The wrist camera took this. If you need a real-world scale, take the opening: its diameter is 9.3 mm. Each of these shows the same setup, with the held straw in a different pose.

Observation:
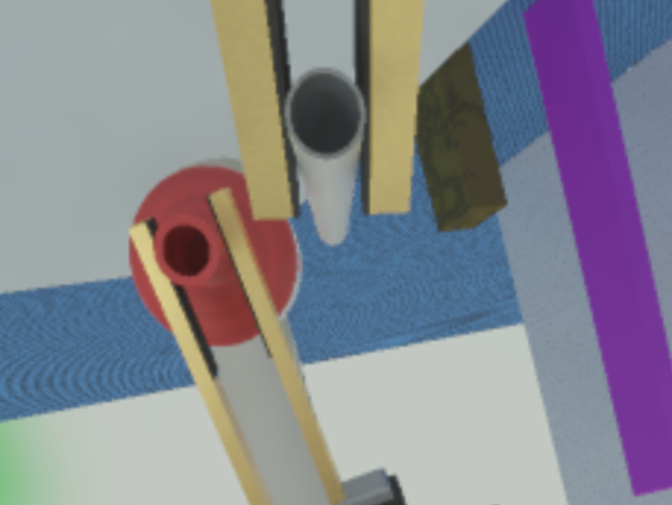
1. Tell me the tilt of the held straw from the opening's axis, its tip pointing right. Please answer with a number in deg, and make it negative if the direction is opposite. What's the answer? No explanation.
0.0
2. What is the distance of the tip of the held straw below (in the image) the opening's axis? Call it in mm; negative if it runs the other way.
-3.9
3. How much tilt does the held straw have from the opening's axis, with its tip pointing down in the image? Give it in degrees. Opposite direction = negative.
0.0

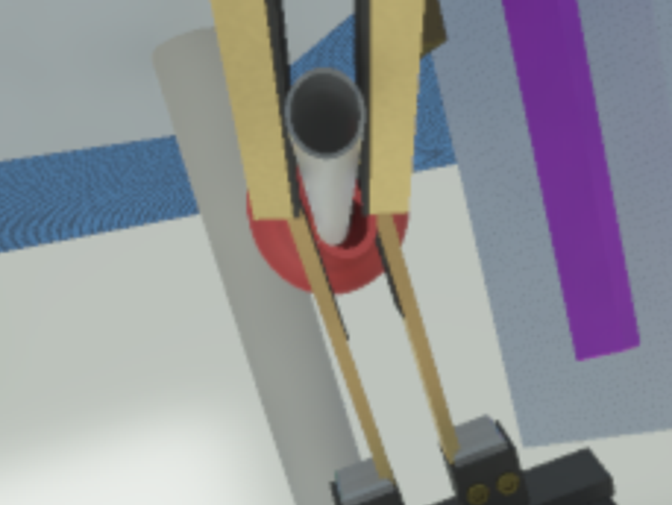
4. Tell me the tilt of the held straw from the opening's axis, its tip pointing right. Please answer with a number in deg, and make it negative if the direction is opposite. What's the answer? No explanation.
+4.5
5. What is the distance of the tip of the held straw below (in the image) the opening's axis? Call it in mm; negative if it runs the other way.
0.0
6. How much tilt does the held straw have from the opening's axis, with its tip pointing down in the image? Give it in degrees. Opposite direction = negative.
+8.0

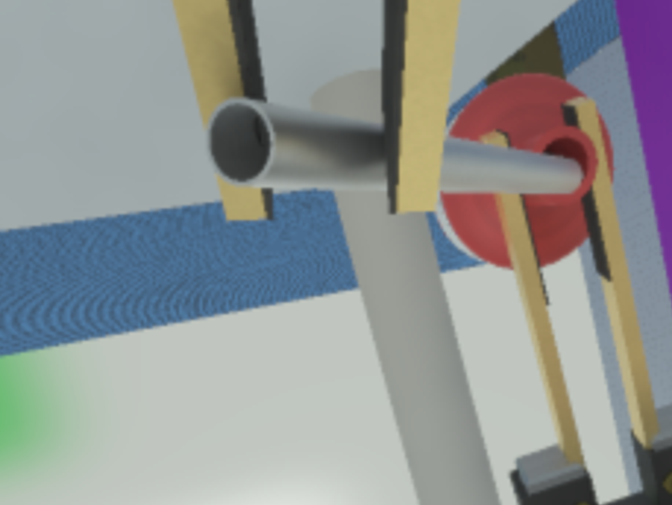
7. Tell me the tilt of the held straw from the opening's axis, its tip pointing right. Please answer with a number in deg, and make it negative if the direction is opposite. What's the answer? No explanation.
+21.3
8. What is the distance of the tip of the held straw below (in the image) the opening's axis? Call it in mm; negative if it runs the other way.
+1.9
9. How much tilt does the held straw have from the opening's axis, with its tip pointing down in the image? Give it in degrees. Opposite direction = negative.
-0.9

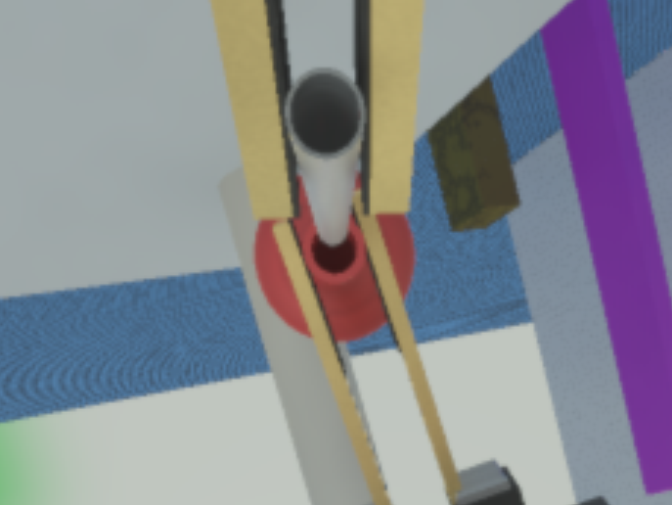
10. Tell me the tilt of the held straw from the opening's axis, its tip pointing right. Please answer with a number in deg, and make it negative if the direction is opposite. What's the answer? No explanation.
0.0
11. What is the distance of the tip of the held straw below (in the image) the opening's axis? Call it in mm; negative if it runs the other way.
-3.2
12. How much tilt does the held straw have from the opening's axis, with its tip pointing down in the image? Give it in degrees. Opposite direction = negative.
0.0

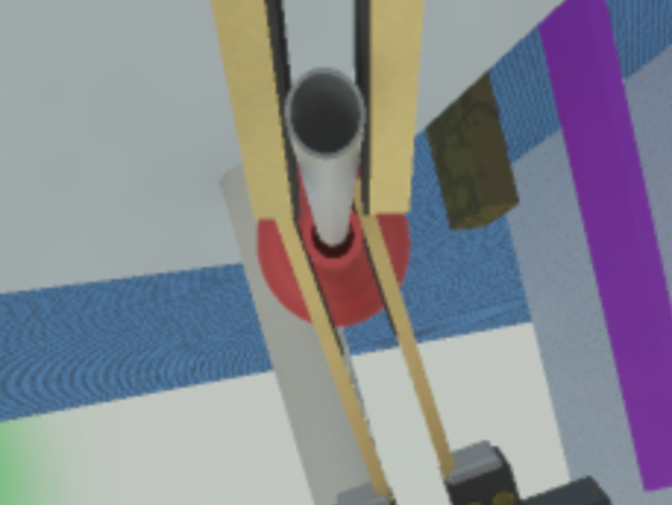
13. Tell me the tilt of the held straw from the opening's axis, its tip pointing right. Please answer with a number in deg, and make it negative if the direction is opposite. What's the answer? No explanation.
0.0
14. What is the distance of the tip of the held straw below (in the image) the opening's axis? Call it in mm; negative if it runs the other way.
0.0
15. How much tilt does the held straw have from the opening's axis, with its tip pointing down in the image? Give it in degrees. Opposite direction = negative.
0.0

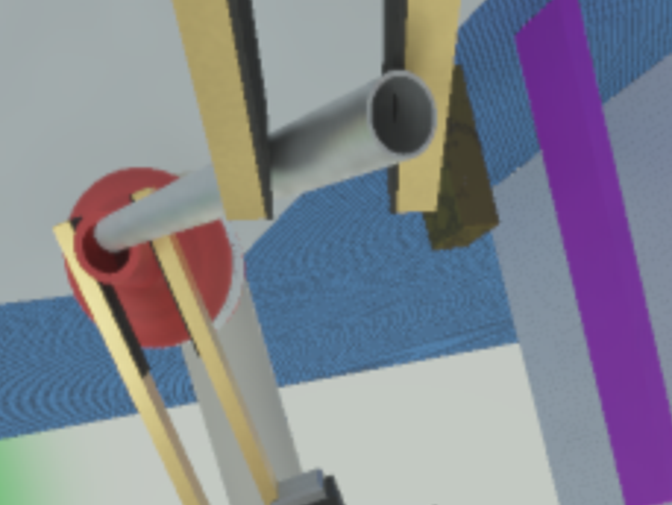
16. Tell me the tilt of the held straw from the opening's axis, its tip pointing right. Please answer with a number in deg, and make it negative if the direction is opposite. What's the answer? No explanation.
-21.3
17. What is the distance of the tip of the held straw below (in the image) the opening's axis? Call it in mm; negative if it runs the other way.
-1.7
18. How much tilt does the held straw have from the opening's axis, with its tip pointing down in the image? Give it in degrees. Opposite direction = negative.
-0.2

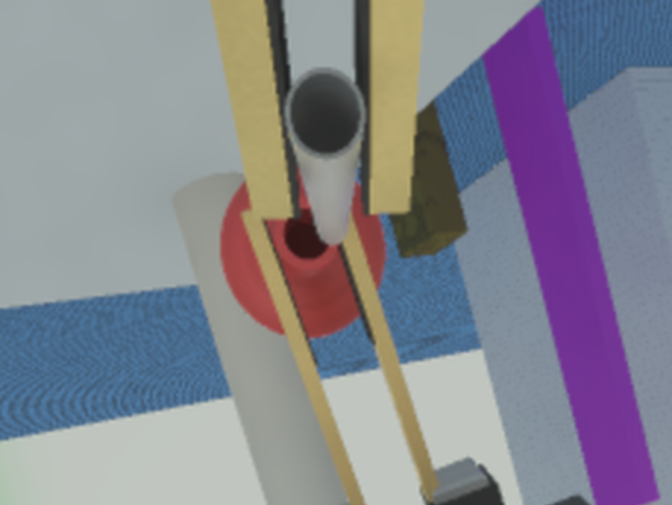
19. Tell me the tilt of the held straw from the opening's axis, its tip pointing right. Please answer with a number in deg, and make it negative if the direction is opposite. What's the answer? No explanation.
+2.8
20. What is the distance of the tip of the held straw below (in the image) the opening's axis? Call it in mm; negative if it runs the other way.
-0.8
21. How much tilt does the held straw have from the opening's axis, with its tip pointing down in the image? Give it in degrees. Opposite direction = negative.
-1.5
